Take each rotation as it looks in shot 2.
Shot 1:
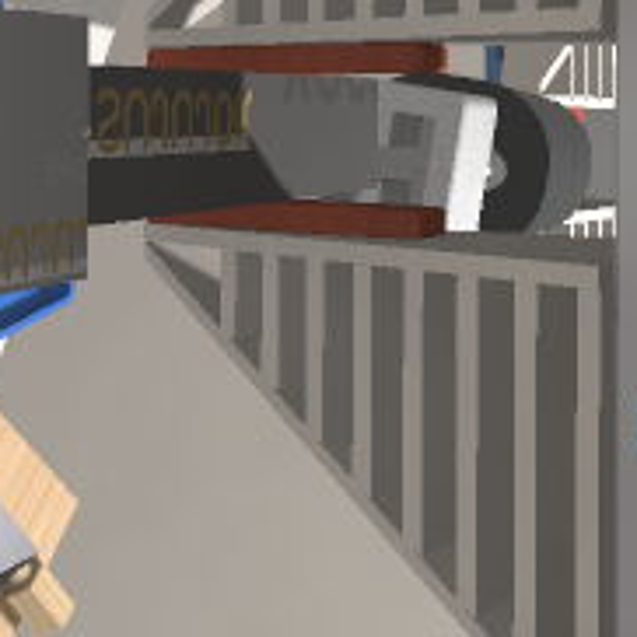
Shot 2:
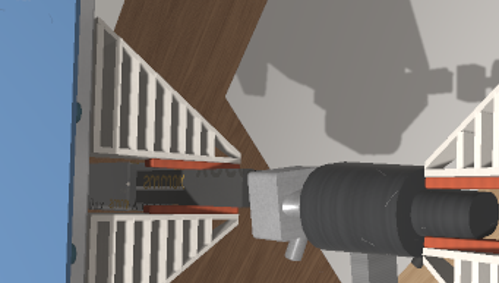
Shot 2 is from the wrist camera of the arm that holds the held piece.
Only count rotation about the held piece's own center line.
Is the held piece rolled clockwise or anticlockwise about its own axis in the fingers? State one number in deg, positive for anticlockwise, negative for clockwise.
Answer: 9.1

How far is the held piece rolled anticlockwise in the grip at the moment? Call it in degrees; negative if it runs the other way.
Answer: 9.1
